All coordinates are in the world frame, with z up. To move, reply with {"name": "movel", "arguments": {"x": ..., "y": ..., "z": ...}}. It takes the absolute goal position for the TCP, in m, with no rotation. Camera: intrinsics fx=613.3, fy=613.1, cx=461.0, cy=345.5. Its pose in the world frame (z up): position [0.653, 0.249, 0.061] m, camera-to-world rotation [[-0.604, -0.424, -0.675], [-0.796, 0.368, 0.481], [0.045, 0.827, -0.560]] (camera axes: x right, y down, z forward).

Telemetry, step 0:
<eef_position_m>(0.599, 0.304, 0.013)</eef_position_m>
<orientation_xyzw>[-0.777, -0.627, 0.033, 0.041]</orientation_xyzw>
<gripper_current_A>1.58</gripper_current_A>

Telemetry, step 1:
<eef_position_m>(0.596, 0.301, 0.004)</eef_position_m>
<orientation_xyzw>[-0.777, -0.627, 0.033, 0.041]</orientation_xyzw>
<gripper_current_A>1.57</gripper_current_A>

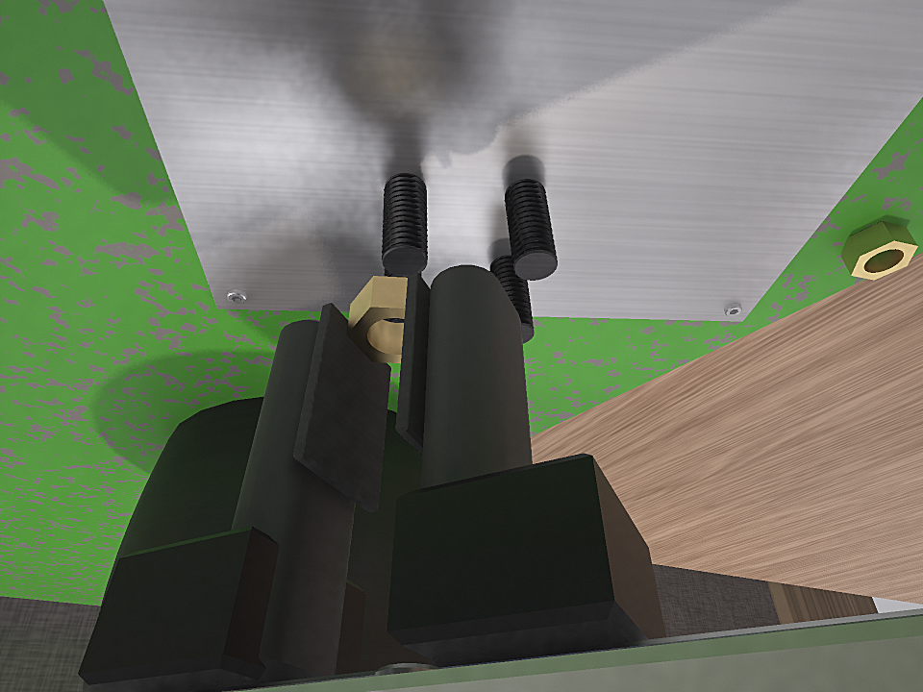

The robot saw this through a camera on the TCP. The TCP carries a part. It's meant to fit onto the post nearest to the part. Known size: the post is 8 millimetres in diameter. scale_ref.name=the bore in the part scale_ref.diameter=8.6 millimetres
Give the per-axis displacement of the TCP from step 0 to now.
(-0.003, -0.003, -0.009)
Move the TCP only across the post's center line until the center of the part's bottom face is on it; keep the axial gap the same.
{"name": "movel", "arguments": {"x": 0.595, "y": 0.300, "z": 0.004}}
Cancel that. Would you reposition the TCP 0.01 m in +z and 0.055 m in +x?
{"name": "movel", "arguments": {"x": 0.651, "y": 0.301, "z": 0.014}}
